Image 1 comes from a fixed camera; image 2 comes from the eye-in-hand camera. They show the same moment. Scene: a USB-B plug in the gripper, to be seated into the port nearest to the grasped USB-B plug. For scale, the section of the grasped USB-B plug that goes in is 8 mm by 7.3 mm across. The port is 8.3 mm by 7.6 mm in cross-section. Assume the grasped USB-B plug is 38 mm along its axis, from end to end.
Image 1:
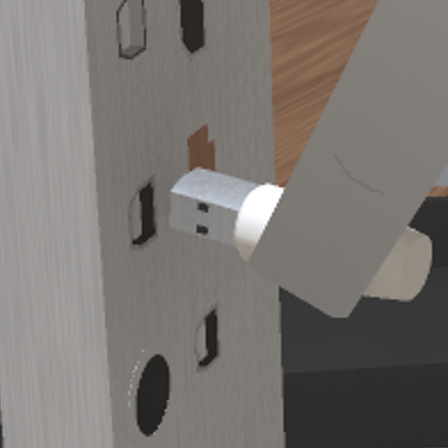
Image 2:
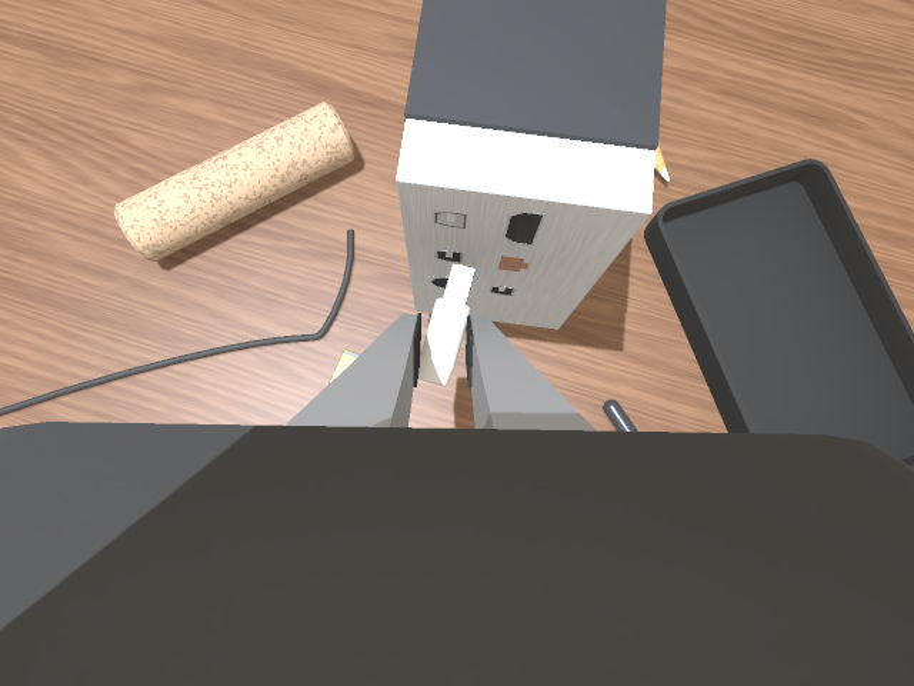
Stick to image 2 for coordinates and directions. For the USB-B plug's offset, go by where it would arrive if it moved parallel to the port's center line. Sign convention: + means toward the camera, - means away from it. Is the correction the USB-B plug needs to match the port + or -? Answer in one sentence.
The correction is -.
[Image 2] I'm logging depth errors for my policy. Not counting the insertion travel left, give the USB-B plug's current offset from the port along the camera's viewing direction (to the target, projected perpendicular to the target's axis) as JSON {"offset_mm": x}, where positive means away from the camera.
{"offset_mm": -1.0}
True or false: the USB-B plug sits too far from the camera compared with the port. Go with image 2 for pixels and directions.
False
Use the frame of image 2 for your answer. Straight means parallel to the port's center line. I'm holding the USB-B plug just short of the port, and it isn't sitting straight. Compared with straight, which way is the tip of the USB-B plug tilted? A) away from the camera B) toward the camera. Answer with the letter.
B
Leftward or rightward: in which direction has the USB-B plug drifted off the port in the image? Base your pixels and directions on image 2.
Rightward
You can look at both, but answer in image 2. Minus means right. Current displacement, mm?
-5.3 mm
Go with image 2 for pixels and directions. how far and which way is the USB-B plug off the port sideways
5.3 mm right
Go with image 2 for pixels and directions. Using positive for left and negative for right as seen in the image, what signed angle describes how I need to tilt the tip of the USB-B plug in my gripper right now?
8°
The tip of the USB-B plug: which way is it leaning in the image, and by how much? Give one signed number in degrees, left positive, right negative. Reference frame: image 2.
-8°
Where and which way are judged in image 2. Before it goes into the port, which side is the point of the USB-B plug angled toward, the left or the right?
It's angled toward the right.
